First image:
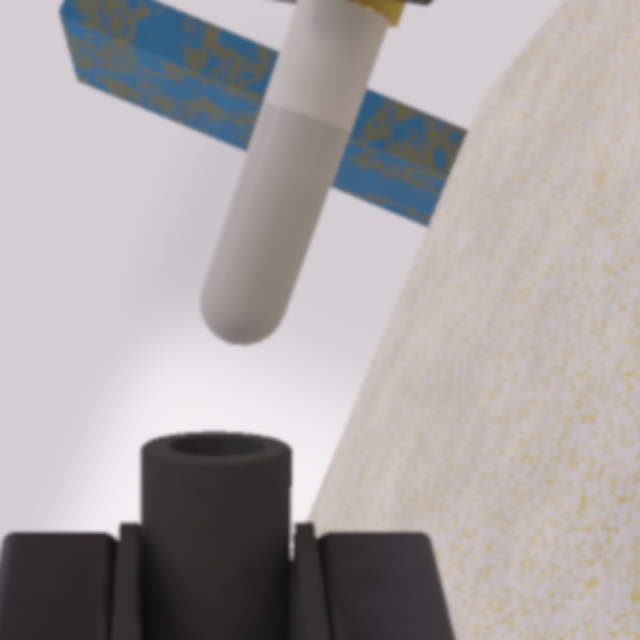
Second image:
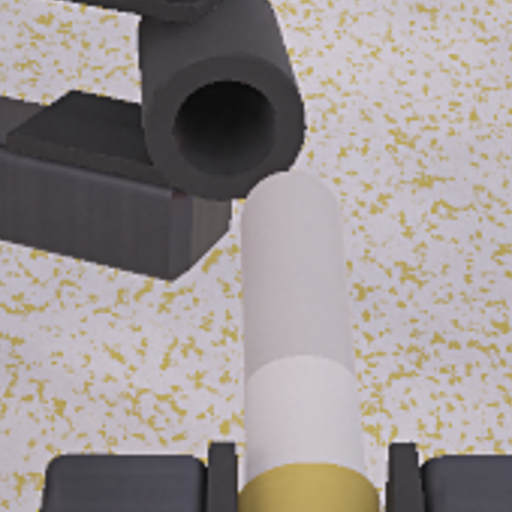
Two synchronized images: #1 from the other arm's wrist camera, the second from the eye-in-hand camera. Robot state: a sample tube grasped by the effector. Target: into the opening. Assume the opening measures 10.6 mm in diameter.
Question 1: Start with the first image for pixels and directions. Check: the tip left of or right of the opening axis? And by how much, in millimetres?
1 mm right

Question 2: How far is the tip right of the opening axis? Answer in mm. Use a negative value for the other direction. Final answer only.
1

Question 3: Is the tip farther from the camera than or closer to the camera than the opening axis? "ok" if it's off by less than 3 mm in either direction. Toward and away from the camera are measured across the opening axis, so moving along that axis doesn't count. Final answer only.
Farther

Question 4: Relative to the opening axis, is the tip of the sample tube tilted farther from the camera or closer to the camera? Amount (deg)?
2 deg farther

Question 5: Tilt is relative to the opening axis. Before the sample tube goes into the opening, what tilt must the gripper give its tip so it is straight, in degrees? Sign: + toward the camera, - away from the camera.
+2°

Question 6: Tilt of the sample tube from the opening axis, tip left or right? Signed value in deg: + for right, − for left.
-18

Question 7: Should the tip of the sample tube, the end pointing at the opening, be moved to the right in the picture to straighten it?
Yes
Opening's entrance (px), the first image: (216,445)
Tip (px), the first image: (228,342)
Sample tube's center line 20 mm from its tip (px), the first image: (289,166)
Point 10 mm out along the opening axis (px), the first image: (216,353)
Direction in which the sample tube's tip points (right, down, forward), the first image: [-0.32, 0.92, 0.23]
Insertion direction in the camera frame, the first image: [0.00, 0.98, 0.19]
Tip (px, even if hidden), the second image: (289,187)
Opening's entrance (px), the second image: (225,129)
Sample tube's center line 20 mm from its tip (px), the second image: (298,345)
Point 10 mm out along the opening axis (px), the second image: (233,170)
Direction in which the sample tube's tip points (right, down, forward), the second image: [-0.02, -0.72, 0.69]
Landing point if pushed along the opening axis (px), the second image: (278,143)
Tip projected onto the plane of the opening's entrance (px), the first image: (228,435)

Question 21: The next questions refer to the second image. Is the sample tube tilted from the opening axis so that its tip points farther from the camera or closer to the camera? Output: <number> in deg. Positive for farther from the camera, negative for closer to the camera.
-17

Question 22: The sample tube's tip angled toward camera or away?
toward
